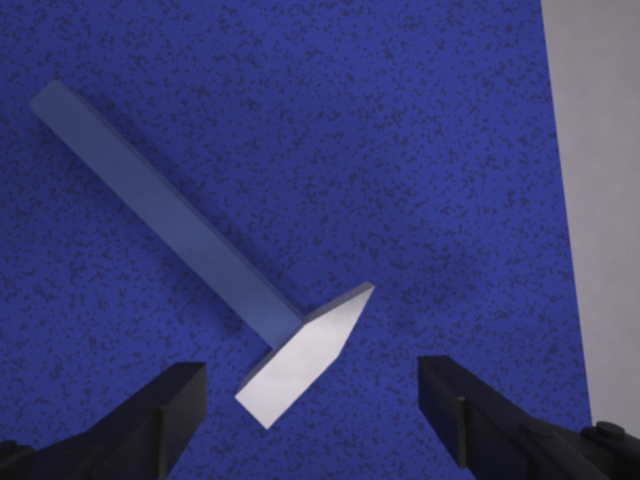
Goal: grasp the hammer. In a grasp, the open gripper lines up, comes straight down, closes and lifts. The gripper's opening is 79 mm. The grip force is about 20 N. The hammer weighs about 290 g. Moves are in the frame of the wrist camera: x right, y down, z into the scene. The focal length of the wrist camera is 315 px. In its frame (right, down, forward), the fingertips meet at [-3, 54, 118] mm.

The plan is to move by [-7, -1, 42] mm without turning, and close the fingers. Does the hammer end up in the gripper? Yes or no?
Yes

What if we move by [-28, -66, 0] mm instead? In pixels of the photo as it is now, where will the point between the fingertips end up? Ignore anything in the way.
[237, 209]

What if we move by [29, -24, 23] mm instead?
[378, 307]

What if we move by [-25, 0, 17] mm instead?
[255, 366]
